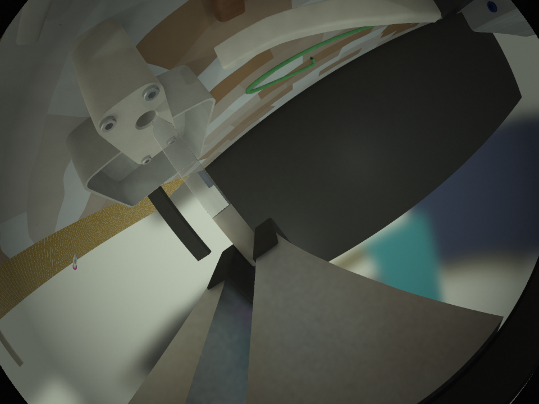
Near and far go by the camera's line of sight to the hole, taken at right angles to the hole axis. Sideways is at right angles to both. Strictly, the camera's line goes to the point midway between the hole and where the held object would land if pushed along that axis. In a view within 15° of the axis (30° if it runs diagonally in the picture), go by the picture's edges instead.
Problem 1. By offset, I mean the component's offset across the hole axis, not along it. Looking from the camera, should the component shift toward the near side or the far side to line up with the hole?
Far side
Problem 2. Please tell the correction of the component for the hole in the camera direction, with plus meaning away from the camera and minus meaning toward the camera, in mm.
+2.2 mm
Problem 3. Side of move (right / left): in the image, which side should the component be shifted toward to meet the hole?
Left
